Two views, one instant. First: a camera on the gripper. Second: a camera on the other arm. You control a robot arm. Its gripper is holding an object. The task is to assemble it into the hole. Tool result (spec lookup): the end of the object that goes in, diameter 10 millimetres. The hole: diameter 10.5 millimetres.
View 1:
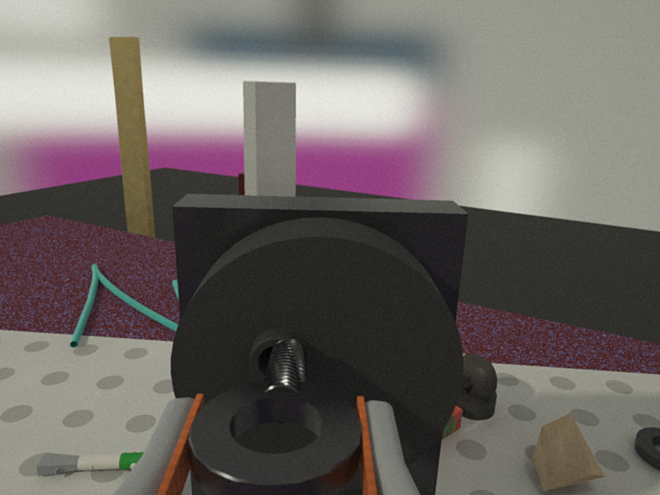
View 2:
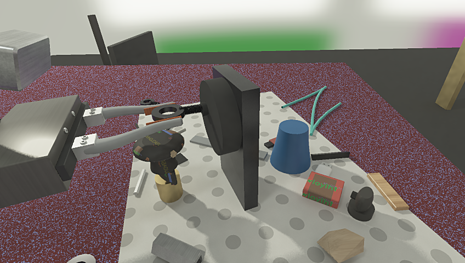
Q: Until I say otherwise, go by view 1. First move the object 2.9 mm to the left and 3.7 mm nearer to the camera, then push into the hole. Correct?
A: No. That move goes the wrong way. Swing the object's back end 3° further from the camera, pivoting on its tip. Move the object 2.9 mm to the left and 3.7 mm further from the camera. Then slide it straight in.

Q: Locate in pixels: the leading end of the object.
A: [289, 354]

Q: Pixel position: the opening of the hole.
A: [277, 363]

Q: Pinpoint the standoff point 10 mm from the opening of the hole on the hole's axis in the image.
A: [274, 384]

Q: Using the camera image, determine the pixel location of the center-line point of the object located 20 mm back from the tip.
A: [283, 397]

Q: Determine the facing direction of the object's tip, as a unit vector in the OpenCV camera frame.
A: [0.00, -0.26, 0.96]

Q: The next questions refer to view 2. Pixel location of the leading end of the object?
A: [200, 108]

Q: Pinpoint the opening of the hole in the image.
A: [201, 109]

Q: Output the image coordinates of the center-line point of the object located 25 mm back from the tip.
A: [177, 111]

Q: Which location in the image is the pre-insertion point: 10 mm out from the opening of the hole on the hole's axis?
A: [192, 111]

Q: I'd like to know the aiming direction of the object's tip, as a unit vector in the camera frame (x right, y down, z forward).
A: [0.94, -0.18, 0.30]

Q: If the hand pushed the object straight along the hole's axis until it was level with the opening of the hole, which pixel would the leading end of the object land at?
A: [201, 108]

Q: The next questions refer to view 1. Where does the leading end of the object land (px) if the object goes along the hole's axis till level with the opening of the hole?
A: [289, 352]
